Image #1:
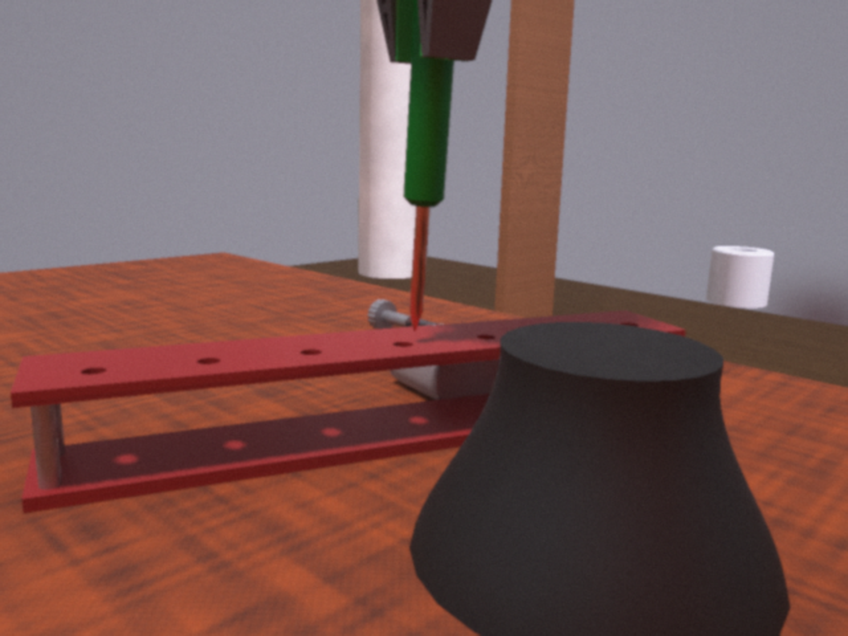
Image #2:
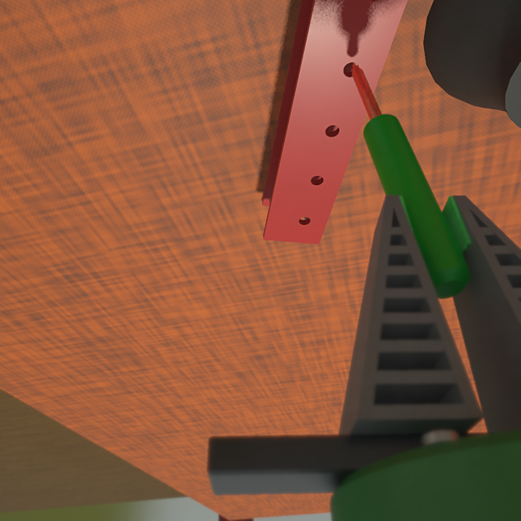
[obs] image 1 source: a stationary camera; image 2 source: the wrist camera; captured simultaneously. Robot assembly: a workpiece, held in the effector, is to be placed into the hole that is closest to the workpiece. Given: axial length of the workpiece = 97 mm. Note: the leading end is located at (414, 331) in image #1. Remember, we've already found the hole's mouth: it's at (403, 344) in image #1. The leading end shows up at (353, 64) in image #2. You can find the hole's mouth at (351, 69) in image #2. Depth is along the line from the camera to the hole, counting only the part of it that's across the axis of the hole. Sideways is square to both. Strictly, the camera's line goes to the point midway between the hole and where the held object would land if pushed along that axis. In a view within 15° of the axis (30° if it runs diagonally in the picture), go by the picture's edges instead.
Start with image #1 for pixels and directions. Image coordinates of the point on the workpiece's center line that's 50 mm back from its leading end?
(426, 153)
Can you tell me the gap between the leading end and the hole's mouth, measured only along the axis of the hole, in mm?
3.5 mm
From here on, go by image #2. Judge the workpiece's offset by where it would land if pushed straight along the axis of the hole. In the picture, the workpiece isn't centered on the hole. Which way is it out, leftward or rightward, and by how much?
Rightward, 1.4 mm
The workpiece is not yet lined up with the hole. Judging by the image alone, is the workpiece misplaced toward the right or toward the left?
Toward the right
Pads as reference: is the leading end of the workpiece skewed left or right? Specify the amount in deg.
Left, 5°
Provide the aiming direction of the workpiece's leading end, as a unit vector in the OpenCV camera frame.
[-0.10, -0.78, 0.62]
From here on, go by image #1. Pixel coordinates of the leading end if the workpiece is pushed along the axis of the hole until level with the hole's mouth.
(414, 342)
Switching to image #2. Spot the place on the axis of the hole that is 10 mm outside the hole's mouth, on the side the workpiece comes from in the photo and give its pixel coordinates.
(355, 84)
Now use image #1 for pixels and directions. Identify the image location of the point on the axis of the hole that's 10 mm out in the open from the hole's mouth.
(403, 310)
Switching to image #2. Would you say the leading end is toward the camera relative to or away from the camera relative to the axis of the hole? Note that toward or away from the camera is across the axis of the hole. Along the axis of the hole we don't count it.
Toward
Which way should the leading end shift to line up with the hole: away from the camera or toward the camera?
Away
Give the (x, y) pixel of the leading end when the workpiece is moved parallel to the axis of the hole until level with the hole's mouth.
(352, 59)
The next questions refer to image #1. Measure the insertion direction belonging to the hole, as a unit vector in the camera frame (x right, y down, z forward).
[-0.03, 0.97, 0.23]
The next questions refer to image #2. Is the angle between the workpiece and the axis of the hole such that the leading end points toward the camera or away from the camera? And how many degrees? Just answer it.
Toward, 2°
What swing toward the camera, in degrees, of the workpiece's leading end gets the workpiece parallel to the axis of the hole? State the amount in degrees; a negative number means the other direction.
-2
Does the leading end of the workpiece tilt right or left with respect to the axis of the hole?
Left
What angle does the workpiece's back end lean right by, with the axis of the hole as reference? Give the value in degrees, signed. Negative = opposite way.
4
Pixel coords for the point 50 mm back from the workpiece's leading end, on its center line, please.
(392, 154)
